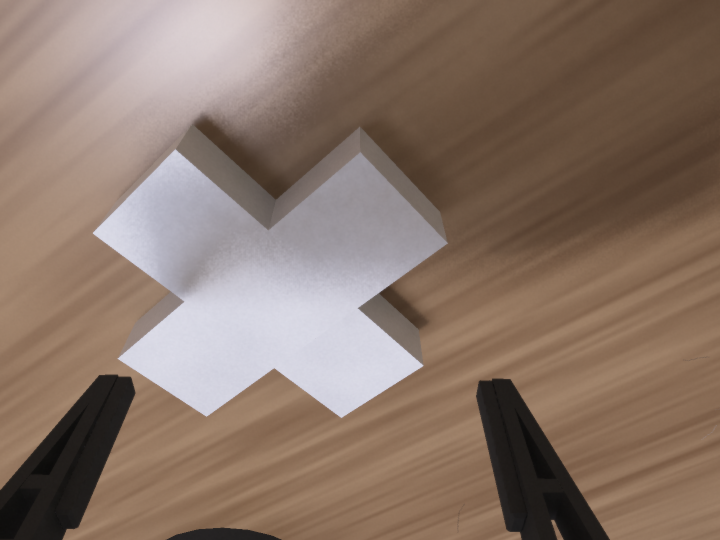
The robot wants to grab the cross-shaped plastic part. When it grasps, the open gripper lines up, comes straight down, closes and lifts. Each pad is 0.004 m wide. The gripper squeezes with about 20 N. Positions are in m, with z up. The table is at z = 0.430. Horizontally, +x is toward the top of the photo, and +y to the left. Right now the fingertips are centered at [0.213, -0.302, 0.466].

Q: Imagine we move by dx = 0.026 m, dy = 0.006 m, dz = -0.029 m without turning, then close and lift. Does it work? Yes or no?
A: No

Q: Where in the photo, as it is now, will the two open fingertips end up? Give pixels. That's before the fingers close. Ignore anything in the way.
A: [122, 183] and [436, 187]

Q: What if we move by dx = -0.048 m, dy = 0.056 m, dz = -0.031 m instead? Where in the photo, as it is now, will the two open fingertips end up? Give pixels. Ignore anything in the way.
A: [1, 430] and [231, 432]

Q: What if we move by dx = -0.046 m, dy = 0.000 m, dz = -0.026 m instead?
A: [203, 438] and [440, 440]

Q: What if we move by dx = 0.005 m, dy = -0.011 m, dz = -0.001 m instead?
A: [192, 358] and [541, 362]
